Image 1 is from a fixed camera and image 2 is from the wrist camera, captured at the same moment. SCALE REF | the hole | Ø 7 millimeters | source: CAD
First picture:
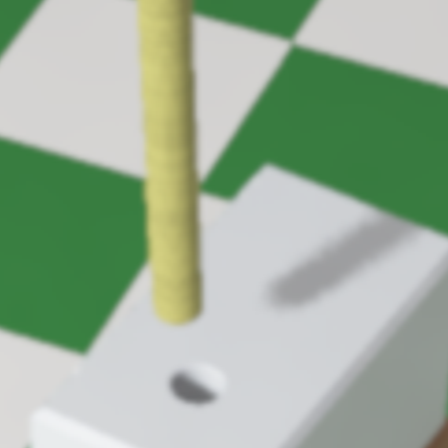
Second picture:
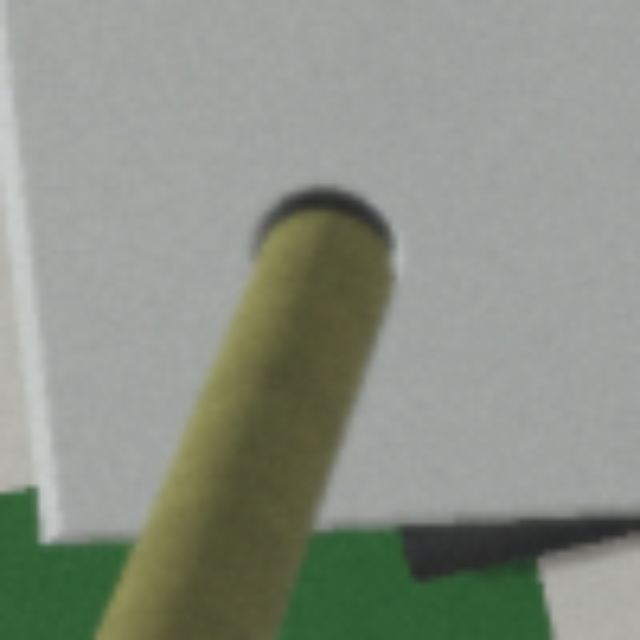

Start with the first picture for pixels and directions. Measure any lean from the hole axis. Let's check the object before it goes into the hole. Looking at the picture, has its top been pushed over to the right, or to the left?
Left

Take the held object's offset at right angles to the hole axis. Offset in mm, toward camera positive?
-2.7 mm

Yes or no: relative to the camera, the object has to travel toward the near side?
Yes

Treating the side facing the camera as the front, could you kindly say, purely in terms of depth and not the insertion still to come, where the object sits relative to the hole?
Behind it

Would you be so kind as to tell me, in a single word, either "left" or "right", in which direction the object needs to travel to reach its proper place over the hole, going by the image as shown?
right

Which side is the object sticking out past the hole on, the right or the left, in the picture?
left

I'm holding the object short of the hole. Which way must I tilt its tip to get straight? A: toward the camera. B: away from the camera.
A
